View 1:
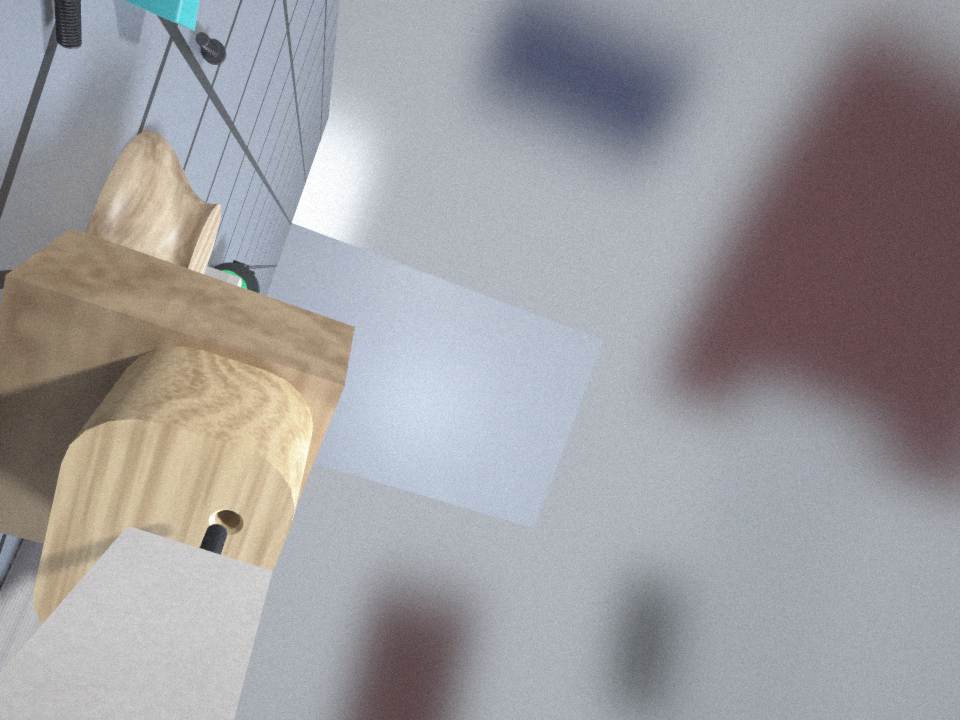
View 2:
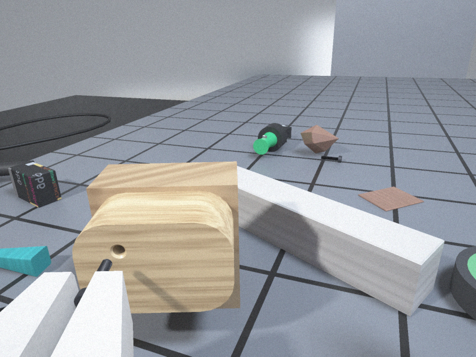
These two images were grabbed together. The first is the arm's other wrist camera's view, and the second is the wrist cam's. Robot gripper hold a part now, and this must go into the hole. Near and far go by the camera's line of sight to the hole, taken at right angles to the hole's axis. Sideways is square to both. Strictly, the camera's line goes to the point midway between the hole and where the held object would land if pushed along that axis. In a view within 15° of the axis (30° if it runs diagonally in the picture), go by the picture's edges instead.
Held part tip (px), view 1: (217, 531)
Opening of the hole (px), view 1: (226, 522)
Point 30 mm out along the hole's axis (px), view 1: (163, 703)
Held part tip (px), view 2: (107, 262)
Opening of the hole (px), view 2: (118, 251)
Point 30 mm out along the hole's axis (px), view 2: (77, 331)
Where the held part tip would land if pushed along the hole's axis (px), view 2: (112, 253)
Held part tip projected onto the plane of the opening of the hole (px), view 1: (224, 511)

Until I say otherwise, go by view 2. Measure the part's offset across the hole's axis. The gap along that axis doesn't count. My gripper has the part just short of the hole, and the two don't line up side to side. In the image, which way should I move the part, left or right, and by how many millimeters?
Right, 1.3 mm

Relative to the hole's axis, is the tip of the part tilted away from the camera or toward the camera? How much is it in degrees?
0°

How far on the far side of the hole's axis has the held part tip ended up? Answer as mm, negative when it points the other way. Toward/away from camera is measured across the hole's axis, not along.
1.7

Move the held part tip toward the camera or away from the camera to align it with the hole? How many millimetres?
Toward, 1.7 mm

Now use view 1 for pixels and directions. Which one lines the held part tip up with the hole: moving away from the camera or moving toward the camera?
Away

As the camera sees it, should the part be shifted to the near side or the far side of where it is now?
the far side
